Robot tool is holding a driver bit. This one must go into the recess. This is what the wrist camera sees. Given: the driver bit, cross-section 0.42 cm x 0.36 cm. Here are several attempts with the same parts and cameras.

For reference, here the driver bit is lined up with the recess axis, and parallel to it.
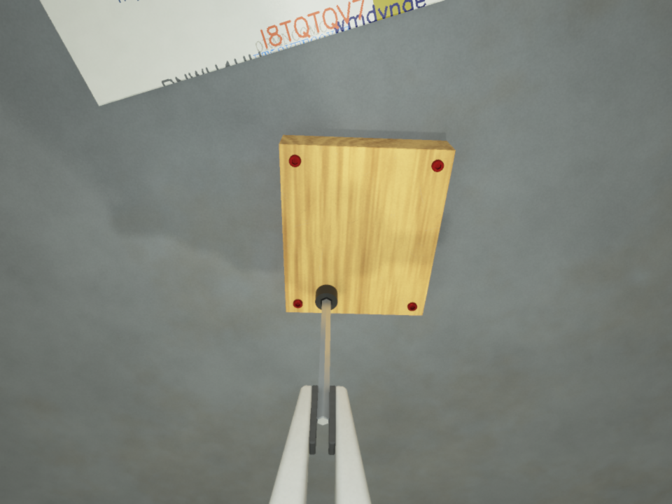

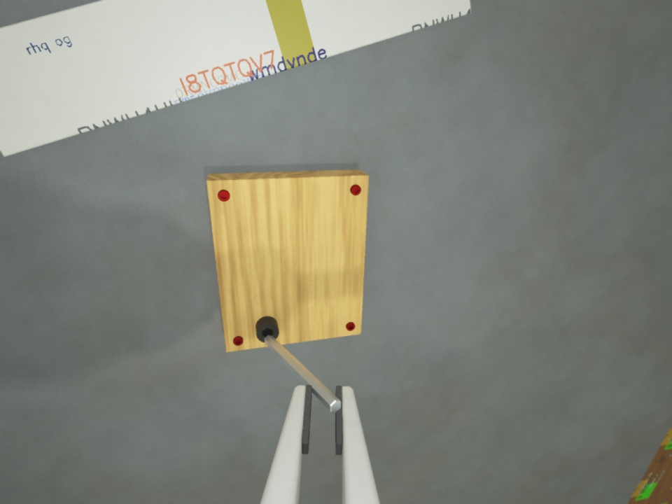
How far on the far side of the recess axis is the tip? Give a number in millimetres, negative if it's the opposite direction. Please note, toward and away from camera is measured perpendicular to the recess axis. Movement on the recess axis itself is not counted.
2
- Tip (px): [268, 339]
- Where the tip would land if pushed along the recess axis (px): [268, 337]
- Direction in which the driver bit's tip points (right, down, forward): [-0.51, -0.17, 0.84]
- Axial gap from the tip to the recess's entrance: 2 mm

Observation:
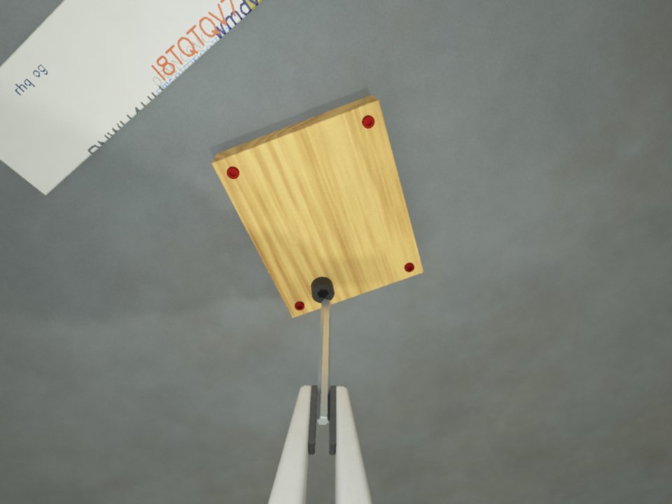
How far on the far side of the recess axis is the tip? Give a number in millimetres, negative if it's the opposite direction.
4
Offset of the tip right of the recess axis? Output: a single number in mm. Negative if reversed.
1
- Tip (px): [326, 302]
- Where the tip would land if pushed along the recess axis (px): [326, 301]
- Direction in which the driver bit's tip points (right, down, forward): [0.00, -0.52, 0.85]
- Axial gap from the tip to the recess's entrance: 1 mm

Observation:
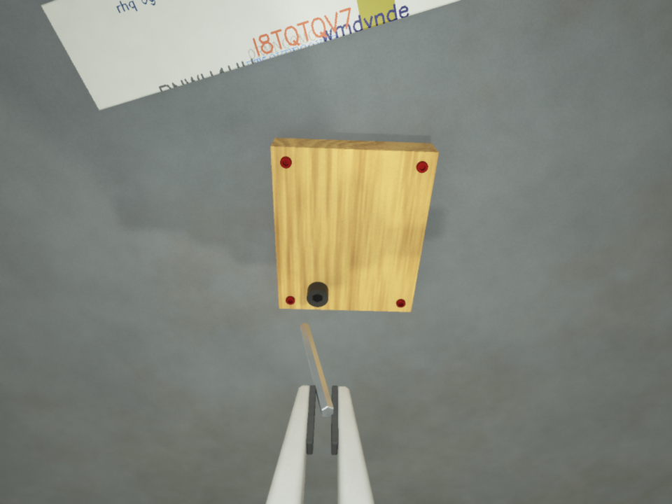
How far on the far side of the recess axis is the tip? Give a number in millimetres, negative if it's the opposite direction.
10
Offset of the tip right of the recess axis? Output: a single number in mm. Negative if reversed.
-5
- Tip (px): [304, 326]
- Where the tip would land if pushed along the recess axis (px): [305, 314]
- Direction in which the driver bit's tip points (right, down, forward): [-0.20, -0.27, 0.94]
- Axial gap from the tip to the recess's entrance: 8 mm

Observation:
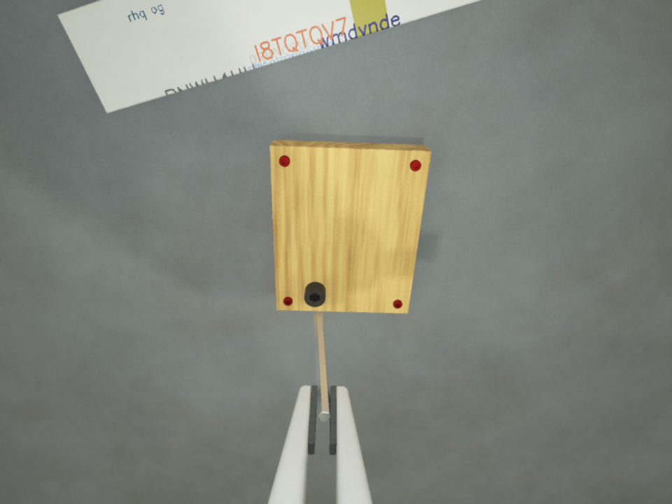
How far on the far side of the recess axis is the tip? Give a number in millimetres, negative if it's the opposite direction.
4
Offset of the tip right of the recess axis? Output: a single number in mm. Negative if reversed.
2
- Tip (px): [318, 314]
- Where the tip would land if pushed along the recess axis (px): [319, 305]
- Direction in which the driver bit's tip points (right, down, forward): [-0.07, -0.39, 0.92]
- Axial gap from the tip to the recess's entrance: 7 mm
